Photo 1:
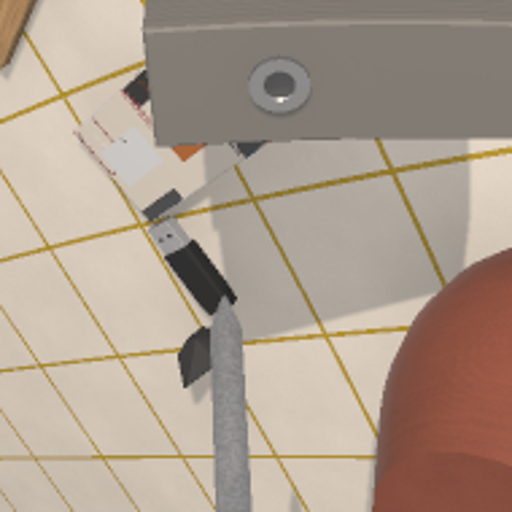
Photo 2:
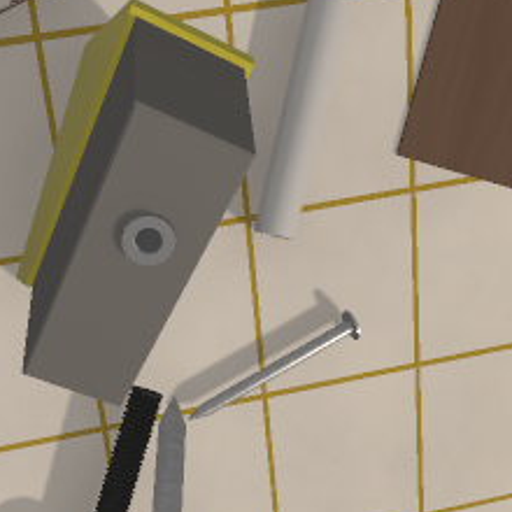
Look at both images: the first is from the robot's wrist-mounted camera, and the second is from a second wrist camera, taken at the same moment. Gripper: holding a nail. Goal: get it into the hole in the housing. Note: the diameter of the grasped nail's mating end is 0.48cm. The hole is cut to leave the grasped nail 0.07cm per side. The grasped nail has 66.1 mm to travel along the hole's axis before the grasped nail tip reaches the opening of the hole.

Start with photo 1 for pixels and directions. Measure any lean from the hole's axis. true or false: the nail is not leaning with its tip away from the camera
true
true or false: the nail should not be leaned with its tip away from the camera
false
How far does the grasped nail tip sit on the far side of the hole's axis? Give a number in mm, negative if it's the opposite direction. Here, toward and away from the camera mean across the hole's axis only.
0
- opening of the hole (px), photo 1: [279, 86]
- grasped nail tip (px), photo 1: [224, 297]
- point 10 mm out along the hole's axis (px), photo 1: [282, 110]
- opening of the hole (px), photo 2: [148, 241]
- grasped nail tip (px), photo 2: [174, 398]
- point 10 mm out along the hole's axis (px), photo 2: [148, 267]
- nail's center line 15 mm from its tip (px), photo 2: [170, 457]
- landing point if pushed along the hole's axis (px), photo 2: [169, 198]
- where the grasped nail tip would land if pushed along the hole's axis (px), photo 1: [223, 88]
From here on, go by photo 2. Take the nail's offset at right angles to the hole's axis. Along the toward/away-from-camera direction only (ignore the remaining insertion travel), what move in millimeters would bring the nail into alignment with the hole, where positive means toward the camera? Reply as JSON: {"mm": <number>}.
{"mm": -10}
